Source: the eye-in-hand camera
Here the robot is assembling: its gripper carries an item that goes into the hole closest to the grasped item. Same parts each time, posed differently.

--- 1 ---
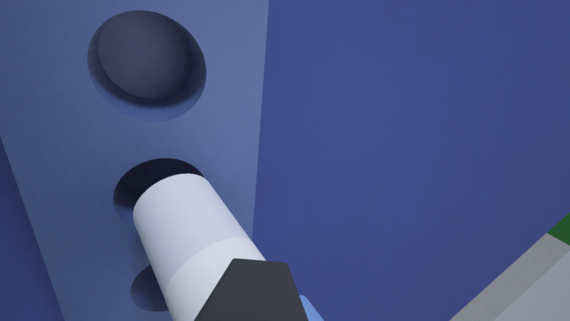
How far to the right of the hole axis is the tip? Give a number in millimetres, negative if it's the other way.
2
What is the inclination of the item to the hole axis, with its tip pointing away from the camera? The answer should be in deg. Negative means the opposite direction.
-11
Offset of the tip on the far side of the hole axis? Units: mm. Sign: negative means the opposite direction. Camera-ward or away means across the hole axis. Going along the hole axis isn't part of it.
1
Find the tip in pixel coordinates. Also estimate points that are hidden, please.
x=174, y=203
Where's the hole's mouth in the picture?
x=163, y=197

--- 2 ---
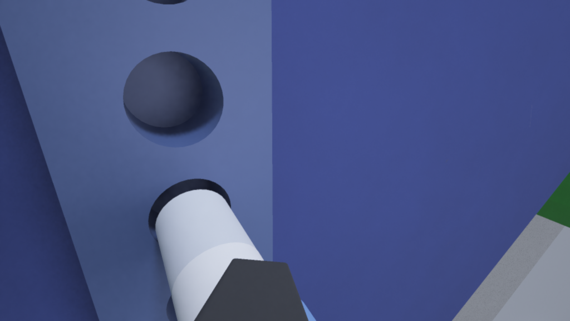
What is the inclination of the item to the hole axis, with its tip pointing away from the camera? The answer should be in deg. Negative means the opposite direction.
-5
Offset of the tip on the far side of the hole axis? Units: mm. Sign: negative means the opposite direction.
0
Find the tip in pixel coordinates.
x=193, y=218
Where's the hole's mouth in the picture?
x=192, y=215

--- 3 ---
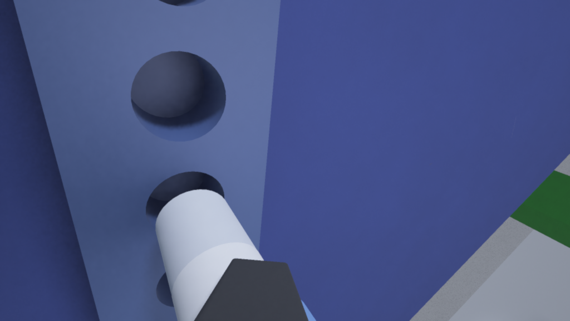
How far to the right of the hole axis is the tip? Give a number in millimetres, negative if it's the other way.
0
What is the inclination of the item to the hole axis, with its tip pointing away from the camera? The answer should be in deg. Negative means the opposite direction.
0
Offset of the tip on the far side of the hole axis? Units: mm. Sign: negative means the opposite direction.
0
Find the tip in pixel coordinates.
x=193, y=218
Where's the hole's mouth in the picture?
x=187, y=205

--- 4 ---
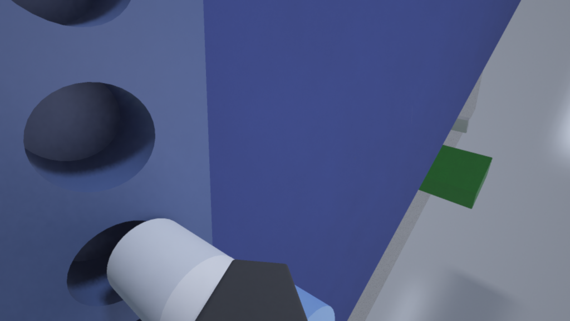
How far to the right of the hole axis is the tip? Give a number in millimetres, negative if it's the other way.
5
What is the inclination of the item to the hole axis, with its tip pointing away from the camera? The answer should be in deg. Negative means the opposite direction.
2
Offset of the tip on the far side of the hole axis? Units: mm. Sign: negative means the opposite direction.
1
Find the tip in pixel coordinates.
x=147, y=254
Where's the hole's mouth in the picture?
x=123, y=262

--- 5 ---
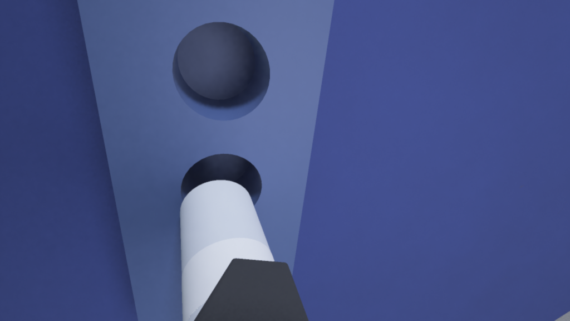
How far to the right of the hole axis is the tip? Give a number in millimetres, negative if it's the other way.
-2
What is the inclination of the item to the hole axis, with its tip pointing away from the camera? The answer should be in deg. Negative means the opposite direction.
-3
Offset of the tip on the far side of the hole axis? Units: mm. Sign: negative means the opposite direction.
5
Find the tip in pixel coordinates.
x=216, y=207
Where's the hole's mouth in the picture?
x=222, y=189

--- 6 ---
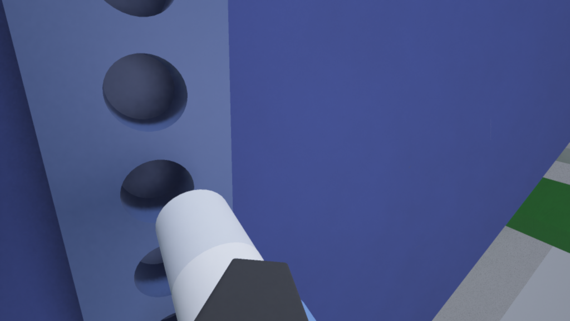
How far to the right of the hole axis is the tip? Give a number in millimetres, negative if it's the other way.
5
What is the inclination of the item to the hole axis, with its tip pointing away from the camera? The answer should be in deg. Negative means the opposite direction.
-7
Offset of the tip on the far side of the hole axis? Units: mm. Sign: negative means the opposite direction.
1
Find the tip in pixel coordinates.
x=193, y=218
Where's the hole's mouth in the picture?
x=159, y=192

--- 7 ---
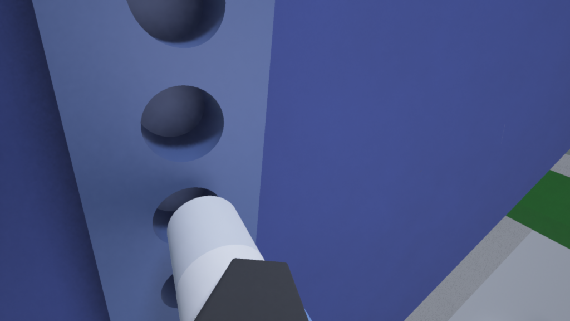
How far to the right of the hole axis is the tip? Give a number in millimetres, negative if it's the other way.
3
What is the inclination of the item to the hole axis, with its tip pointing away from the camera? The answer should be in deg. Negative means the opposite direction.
5
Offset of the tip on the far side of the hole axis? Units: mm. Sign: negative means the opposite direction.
-5
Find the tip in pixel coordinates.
x=203, y=224
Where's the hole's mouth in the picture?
x=189, y=217
